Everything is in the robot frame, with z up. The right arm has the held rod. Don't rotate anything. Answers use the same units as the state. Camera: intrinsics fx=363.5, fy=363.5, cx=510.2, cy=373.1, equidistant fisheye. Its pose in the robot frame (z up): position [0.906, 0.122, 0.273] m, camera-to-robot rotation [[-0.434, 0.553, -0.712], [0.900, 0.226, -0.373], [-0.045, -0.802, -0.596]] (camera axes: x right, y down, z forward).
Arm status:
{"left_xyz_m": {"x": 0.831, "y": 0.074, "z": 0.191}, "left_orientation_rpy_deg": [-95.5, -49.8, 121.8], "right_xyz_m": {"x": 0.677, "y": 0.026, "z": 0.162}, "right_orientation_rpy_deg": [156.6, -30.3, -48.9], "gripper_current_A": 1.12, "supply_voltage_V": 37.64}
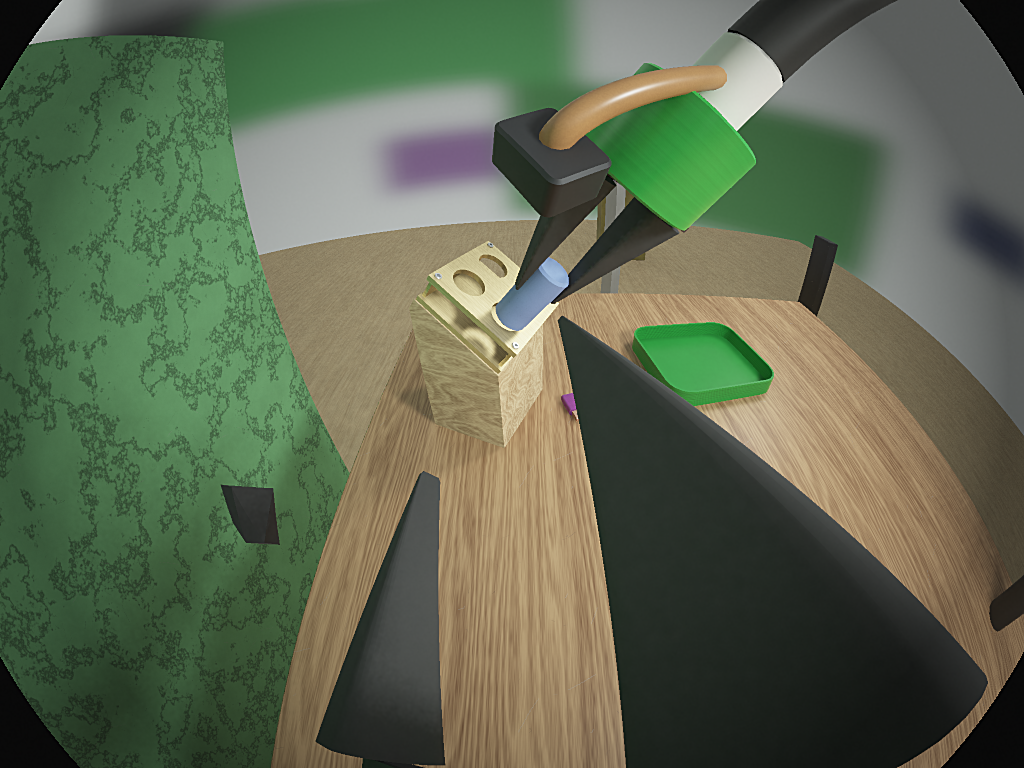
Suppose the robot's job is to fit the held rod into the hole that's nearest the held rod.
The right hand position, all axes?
{"x": 0.677, "y": 0.026, "z": 0.162}
